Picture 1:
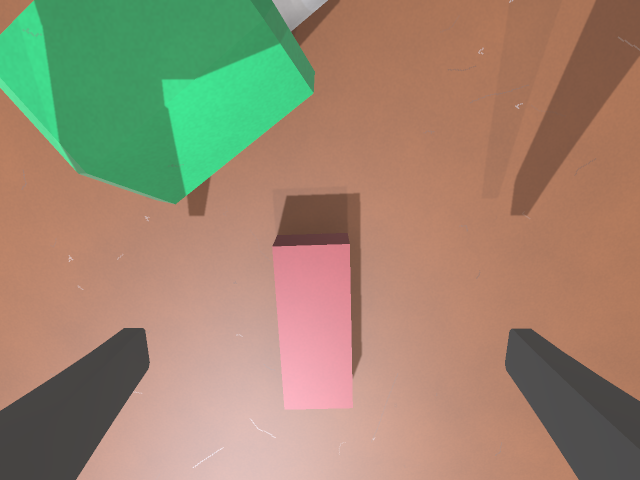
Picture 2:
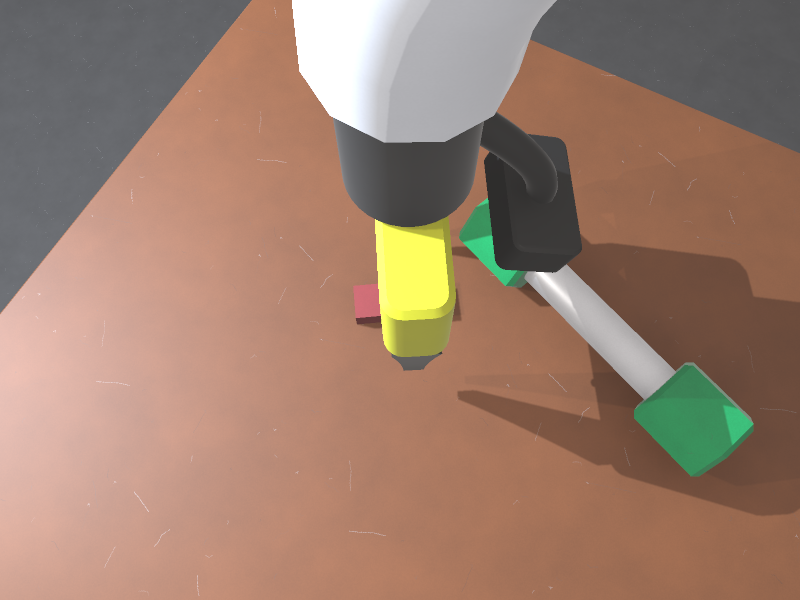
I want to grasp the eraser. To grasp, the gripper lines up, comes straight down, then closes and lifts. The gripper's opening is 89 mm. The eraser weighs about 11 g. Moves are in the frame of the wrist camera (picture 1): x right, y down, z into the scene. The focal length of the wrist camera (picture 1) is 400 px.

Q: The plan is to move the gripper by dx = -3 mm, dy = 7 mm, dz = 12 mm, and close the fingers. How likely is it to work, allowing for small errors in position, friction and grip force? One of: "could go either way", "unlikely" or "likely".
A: unlikely

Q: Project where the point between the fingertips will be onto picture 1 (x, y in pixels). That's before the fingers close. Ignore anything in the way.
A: [315, 359]

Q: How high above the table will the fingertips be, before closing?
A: 20 mm

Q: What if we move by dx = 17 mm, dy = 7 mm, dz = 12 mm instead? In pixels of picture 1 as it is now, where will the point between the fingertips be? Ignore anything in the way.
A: [386, 360]

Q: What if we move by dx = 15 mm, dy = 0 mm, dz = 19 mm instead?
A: [376, 329]

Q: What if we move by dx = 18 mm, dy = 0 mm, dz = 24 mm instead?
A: [383, 325]

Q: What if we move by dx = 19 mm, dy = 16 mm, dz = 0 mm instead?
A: [403, 412]

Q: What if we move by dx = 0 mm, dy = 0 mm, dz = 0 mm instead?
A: [326, 346]

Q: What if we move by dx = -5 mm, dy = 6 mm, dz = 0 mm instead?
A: [304, 372]

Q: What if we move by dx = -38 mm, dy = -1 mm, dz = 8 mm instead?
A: [184, 335]
